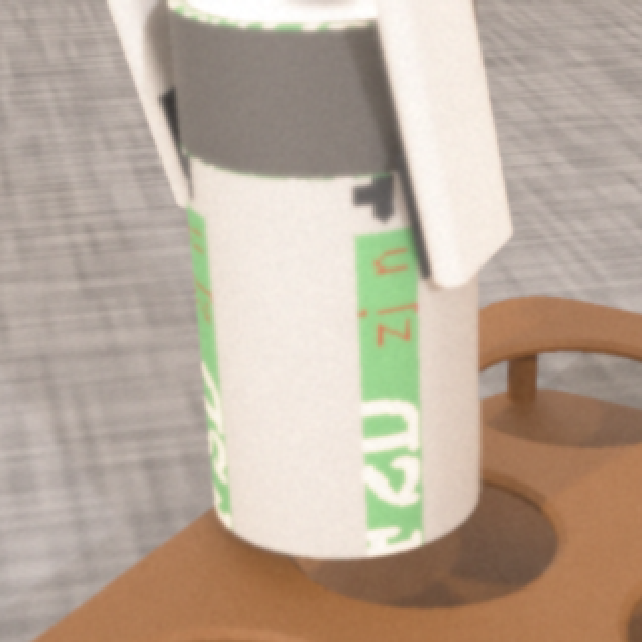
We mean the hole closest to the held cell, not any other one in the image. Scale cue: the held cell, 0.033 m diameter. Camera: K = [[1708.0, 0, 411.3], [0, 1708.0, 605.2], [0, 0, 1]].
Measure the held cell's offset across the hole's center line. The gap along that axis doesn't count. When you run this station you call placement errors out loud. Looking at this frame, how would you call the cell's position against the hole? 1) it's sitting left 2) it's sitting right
1

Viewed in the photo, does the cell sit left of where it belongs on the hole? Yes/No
Yes

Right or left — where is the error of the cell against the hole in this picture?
Left

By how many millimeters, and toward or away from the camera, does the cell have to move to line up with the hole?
4.4 mm toward the camera.

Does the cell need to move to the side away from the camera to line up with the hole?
No

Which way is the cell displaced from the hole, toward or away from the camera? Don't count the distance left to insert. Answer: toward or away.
away

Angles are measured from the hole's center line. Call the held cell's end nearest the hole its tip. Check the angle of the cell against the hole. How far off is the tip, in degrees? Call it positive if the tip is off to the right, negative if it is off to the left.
+2°

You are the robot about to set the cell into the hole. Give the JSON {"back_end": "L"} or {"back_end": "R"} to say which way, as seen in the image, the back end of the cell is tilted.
{"back_end": "L"}

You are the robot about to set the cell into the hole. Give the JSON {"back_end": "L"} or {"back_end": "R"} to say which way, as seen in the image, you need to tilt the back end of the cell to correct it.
{"back_end": "R"}
